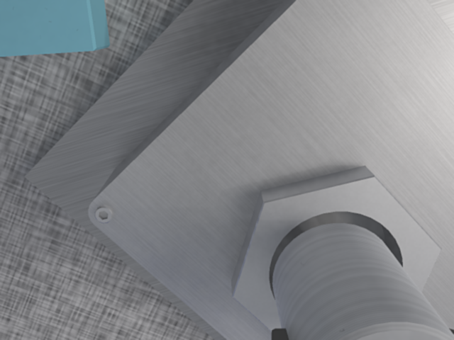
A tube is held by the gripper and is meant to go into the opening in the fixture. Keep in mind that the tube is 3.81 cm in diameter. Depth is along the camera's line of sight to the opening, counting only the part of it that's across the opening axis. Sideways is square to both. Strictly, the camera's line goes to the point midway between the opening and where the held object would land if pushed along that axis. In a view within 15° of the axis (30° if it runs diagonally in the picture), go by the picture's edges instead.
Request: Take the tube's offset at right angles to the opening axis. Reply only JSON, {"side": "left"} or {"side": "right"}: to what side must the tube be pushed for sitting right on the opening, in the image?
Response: {"side": "right"}
